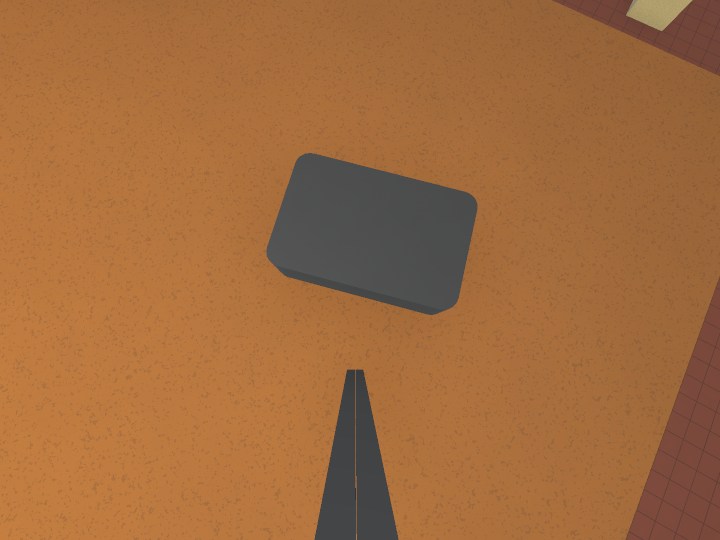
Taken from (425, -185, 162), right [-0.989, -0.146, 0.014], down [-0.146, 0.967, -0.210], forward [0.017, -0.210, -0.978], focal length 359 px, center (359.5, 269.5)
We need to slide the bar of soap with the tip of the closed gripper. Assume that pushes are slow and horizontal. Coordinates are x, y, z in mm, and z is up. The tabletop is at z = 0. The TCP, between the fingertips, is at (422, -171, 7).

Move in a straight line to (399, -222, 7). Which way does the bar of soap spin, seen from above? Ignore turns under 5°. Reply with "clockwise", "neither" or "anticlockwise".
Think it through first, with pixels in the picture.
The push goes from (355, 380) to (425, 270).
In the picture, it goes mostly up.
The center of mass is at (372, 236).
The push's line passes right of the center of mass.
Pushing up, right of the center of mass, turns it counterclockwise.
Answer: anticlockwise
